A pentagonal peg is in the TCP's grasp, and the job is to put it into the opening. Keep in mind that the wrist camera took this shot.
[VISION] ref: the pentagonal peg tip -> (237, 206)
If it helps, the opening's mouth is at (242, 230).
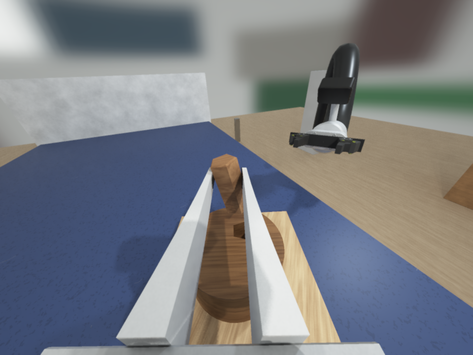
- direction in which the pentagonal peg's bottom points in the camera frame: [0.25, 0.82, 0.52]
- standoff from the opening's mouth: 29.2 mm
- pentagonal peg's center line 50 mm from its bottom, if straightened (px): (235, 163)
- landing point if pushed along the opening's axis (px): (238, 226)

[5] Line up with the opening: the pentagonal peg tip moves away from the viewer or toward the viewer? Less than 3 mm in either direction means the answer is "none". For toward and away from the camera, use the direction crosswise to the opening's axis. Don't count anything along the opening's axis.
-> toward

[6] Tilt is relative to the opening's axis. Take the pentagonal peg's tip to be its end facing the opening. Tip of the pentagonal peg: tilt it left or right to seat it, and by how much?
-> Left by 12°

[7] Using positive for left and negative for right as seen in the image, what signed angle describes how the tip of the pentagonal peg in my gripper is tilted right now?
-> -12°
